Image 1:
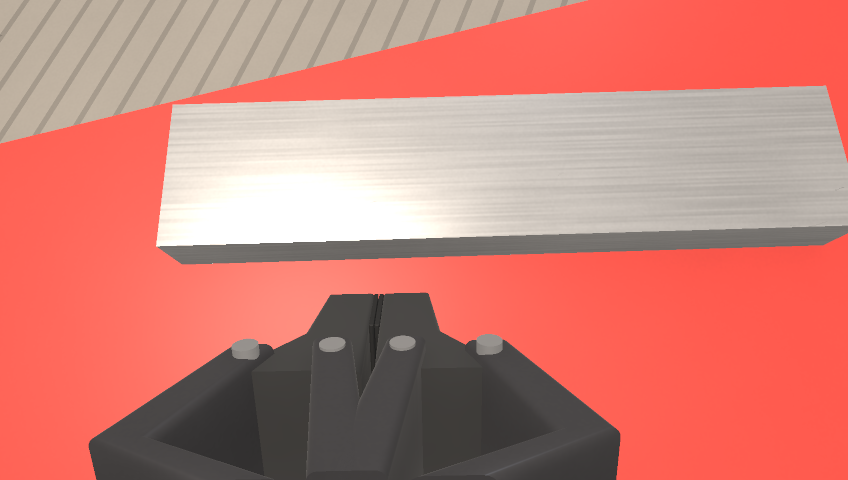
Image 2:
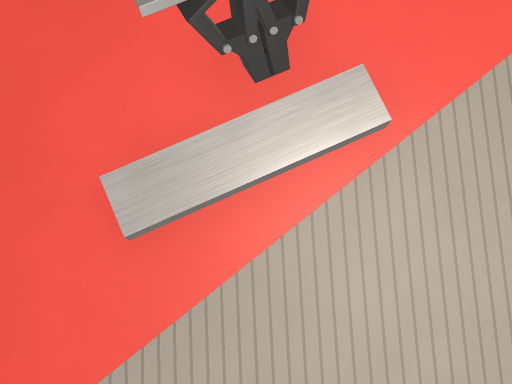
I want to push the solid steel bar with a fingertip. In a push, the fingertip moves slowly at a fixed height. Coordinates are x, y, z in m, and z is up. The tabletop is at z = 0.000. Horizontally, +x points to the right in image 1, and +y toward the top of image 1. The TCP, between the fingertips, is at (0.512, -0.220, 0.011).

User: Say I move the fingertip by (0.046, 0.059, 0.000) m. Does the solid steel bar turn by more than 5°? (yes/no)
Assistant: no
